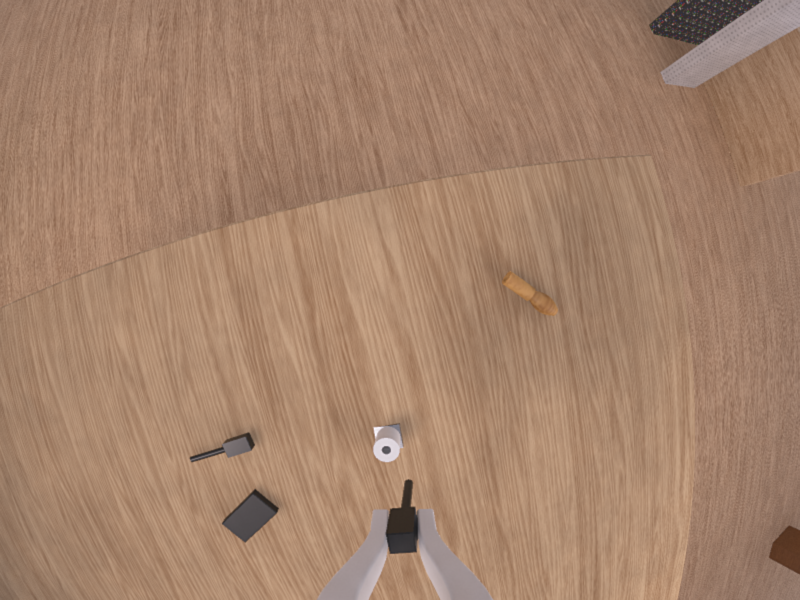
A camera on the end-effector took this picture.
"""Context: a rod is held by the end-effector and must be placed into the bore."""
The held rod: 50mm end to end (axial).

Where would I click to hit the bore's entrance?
(386, 450)
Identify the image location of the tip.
(408, 483)
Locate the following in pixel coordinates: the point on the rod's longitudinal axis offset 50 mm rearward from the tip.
(401, 543)
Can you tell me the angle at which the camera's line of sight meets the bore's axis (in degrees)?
23 deg
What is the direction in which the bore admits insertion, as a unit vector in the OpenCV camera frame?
[0.03, -0.02, 1.00]
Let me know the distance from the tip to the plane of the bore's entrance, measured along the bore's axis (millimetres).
56.0 mm
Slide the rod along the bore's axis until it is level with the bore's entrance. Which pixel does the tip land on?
(409, 442)
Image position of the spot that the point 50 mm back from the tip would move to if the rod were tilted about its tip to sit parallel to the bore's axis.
(407, 540)
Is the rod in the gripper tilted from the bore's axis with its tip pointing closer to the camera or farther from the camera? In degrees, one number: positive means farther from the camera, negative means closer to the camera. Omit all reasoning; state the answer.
-2
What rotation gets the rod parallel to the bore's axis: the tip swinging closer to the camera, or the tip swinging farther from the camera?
farther
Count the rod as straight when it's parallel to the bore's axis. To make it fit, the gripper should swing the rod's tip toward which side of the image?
Left
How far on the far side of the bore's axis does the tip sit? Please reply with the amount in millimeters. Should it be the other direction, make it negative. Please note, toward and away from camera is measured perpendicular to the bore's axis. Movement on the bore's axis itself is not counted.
-6.4
